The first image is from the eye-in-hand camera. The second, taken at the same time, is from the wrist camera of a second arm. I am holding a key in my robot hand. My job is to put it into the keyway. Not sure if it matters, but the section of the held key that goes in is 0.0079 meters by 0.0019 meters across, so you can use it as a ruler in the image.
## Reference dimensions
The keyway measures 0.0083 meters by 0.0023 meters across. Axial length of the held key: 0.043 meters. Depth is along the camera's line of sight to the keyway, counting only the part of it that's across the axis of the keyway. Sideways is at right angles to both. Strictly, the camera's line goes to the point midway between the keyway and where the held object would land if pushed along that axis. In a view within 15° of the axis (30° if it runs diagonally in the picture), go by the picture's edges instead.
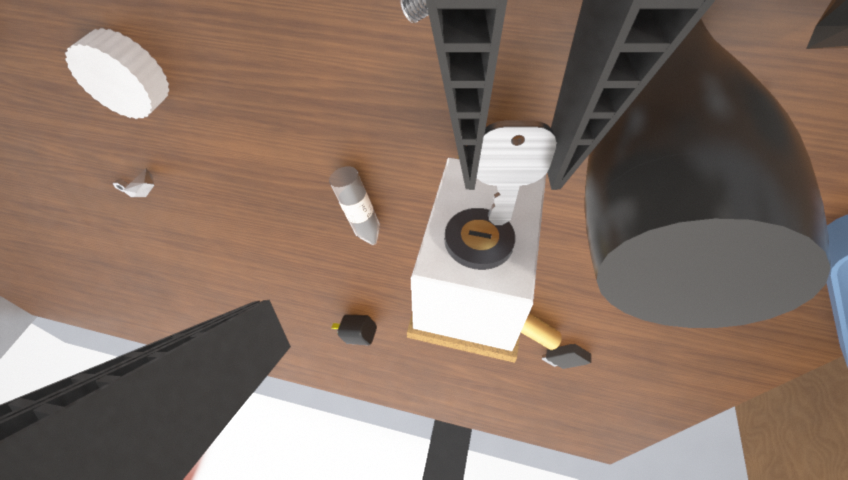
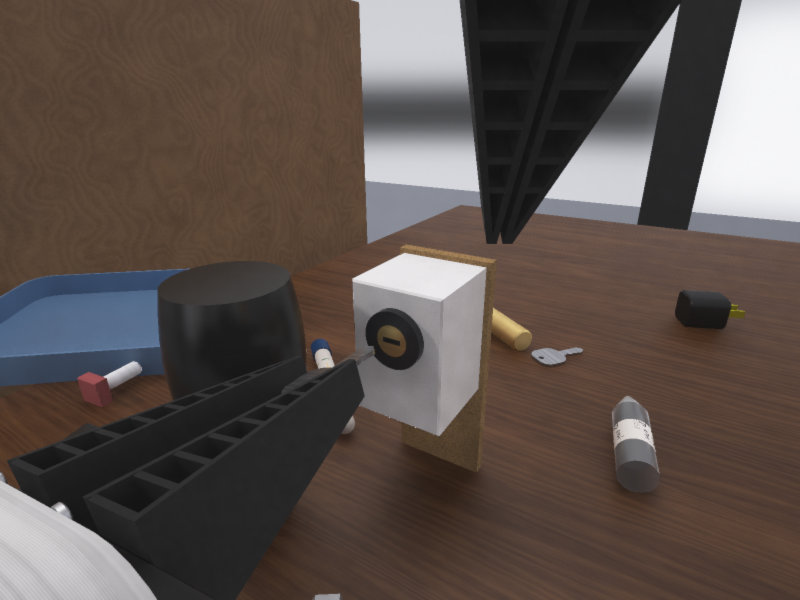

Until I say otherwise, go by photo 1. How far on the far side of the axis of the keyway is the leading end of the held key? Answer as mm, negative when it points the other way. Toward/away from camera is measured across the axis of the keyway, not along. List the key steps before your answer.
Photo 1: tip at (497,223), keyway at (480,234)
Photo 2: tip at (371,348), keyway at (391,341)
Let g be the gap along the axis, d the offset away from photo 1's camera, and s the offset to the right in photo 1
s ≈ 5.4 mm
In photo 1 it looks 5.1 mm out along the axis: 0.61 g + 0.79 d - 0.02 s = 5.1
In photo 2 it looks -2.6 mm across the axis (down is positive): 0.71 d - 0.7 s = -2.6
Solving: g = 6.4 mm, d = 1.7 mm
Answer: 1.7
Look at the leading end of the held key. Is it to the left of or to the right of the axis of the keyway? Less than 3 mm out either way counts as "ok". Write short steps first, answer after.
Tip at (497,223), keyway at (480,234)
Gap along the axis ≈ 6.3 mm
Pushed straight in, it lands at (495,233)
Its miss has a component of 15.0 px to the right
Scale that way ≈ 2.75 px/mm
Offset = 15.0 / 2.75 = 5.5 mm
Answer: Right
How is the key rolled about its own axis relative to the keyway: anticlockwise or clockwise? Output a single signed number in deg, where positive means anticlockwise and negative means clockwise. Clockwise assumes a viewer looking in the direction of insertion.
14
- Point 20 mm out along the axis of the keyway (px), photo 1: (486,197)
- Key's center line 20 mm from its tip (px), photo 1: (506,183)
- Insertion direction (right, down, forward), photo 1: [0.00, 0.59, 0.80]
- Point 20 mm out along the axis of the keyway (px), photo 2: (362,363)
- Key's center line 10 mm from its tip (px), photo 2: (356,358)
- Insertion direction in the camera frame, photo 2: [0.53, -0.34, 0.78]
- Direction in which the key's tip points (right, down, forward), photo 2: [0.53, -0.34, 0.78]
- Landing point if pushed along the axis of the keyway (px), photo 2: (380,341)
